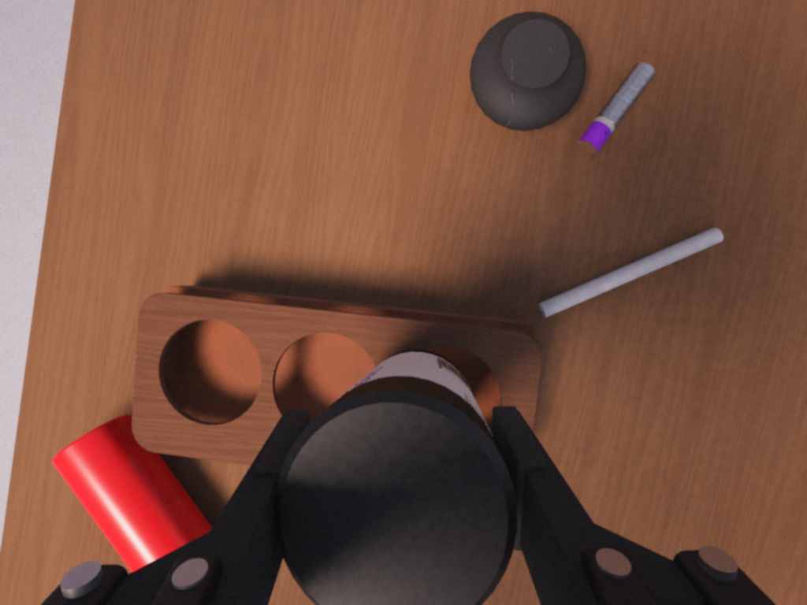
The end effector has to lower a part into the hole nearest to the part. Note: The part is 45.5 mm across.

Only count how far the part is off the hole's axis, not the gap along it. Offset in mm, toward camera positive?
-1 mm
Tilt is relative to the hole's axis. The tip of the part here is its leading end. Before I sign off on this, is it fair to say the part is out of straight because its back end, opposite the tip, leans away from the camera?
No
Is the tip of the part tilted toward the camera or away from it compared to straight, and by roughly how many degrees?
Away from the camera, 5°
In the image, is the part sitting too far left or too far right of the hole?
Left
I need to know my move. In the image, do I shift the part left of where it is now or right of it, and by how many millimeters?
Right of it, 12 mm
